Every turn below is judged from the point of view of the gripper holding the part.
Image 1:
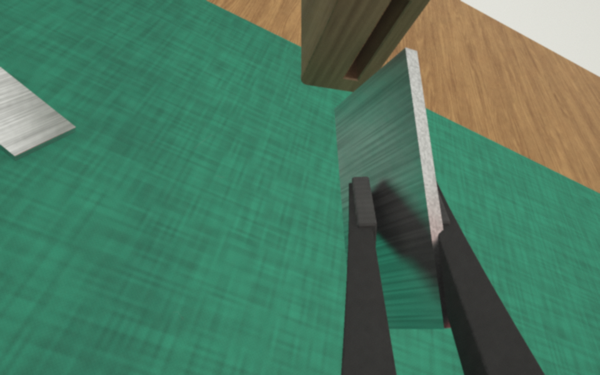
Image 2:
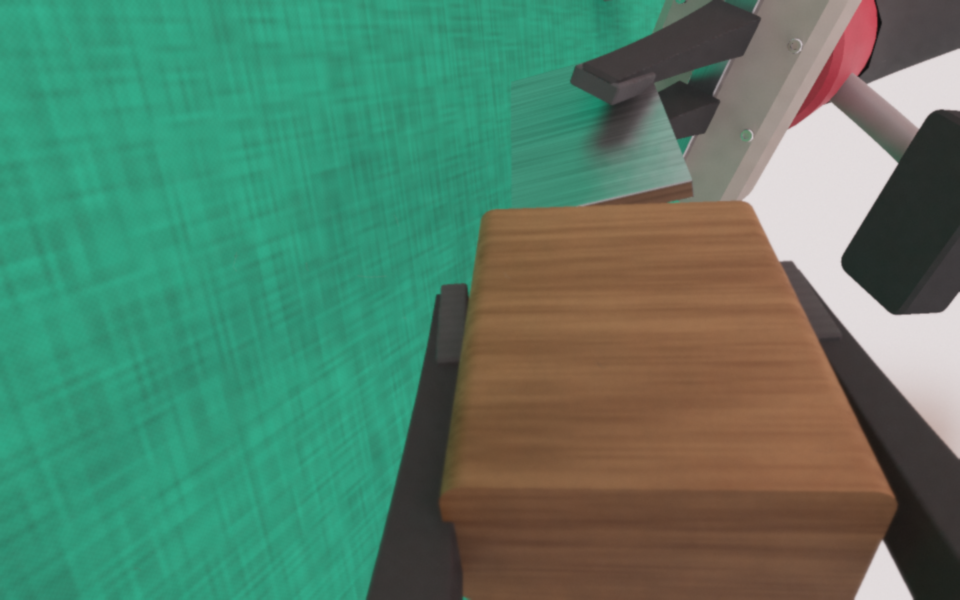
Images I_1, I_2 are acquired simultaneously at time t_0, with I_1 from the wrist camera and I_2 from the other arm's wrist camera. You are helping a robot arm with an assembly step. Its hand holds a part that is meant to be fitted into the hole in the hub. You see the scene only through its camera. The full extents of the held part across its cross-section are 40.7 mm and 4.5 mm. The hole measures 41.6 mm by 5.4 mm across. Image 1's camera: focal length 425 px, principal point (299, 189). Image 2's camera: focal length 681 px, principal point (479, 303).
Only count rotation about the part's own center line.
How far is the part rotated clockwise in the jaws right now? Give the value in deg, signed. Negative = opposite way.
31
